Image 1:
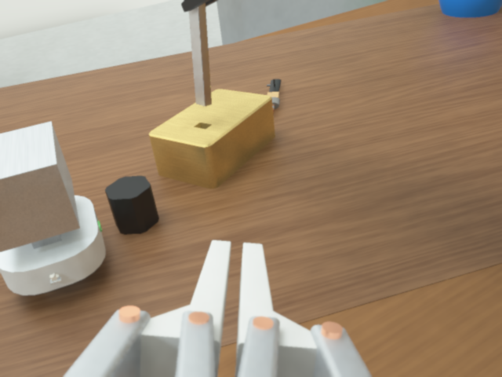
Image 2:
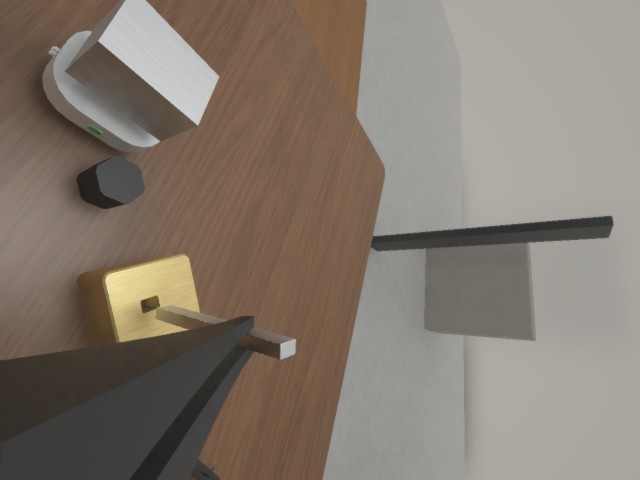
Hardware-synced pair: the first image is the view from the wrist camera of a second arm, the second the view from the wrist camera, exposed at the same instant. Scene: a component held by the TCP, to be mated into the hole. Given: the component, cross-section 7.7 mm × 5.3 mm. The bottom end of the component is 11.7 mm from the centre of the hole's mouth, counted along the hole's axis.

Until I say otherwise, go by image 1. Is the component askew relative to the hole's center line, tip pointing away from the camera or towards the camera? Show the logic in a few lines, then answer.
Tip at (203, 104)
30 mm back along its center line: (200, 48)
If it were straight, that would be at (194, 50)
The difference has a component of 1.3 px away from the camera
At about 0.56 px/mm, that's 1.3 / 0.56 = 2.3 mm
Its back end leans asin(2.3 / 30) = 4° that way, so its tip points towards the camera
Final answer: Towards
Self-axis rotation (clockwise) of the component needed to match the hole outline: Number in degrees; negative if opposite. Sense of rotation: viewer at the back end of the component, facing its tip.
-11
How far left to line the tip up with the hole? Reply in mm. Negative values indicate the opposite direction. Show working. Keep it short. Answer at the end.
Tip at (203, 104), hole at (202, 125)
Gap along the axis ≈ 11.7 mm
Pushed straight in, it lands at (207, 123)
Its miss has a component of 4.6 px right
Scale that way ≈ 1.79 px/mm
Offset = 4.6 / 1.79 = 2.6 mm
Final answer: 2.6
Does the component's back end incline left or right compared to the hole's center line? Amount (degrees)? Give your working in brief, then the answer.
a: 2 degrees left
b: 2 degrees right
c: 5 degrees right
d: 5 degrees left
Tip at (203, 104)
30 mm back along its center line: (200, 48)
If it were straight, that would be at (194, 50)
The difference has a component of 5.4 px right
At about 1.93 px/mm, that's 5.4 / 1.93 = 2.8 mm
Its back end leans asin(2.8 / 30) = 5° that way, so its tip points left
Final answer: c
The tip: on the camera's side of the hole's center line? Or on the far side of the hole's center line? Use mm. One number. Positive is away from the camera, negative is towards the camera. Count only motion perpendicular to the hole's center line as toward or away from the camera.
1.6
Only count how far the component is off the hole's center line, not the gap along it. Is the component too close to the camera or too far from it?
Too far
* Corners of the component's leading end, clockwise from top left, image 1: (195, 104), (202, 102), (212, 104), (205, 107)
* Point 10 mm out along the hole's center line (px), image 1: (200, 109)
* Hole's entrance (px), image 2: (150, 304)
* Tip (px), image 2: (163, 311)
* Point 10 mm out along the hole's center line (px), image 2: (162, 305)
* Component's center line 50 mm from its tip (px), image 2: (239, 334)
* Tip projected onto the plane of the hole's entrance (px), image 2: (149, 310)
